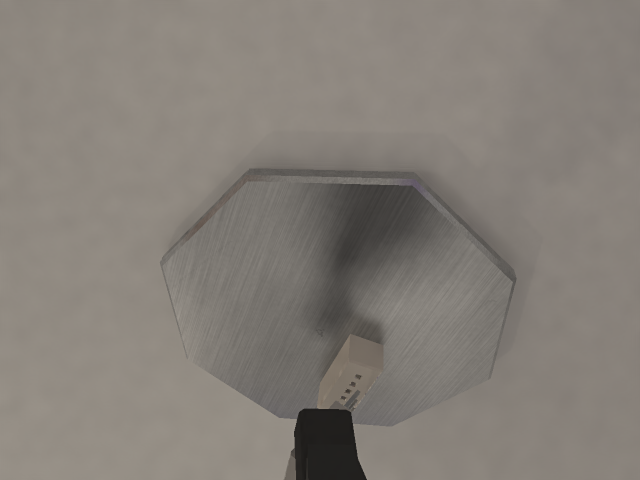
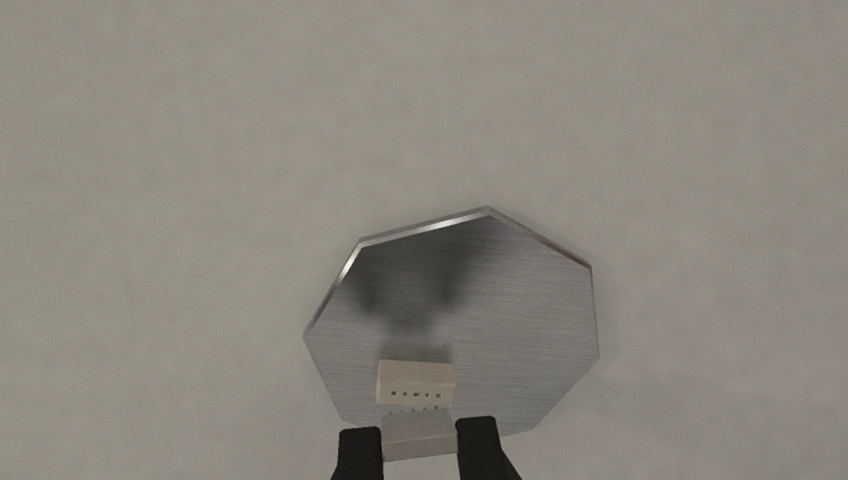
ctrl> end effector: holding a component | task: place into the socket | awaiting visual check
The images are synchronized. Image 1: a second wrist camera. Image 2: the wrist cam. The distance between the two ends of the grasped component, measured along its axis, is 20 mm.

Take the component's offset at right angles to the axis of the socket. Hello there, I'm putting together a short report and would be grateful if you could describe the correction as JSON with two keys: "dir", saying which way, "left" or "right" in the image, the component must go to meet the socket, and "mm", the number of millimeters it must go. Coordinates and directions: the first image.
{"dir": "left", "mm": 1.1}

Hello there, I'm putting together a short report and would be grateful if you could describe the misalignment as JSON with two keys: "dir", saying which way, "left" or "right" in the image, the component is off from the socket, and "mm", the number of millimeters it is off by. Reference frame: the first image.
{"dir": "right", "mm": 1.1}

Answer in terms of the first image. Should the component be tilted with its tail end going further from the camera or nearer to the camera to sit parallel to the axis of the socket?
further

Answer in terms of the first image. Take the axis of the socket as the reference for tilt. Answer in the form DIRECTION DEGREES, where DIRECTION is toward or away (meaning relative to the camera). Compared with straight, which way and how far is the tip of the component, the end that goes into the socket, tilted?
away 8

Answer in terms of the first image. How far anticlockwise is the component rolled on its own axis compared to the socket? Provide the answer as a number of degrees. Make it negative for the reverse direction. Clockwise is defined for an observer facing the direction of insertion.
11

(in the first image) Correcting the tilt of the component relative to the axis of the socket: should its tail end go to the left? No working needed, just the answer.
no

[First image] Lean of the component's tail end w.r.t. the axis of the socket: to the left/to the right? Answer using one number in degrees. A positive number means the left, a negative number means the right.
28

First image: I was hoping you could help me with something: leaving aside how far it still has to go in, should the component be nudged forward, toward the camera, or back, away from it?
forward
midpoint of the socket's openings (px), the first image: (348, 391)
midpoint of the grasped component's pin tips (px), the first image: (352, 408)
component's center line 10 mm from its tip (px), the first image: (324, 442)
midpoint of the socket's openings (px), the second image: (416, 395)
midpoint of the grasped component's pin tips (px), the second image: (413, 410)
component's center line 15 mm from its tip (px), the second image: (418, 437)
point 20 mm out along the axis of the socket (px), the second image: (422, 476)
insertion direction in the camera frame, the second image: [-0.08, -0.45, 0.89]
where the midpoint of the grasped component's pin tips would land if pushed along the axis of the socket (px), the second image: (412, 399)
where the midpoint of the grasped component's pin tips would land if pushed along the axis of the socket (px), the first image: (353, 395)
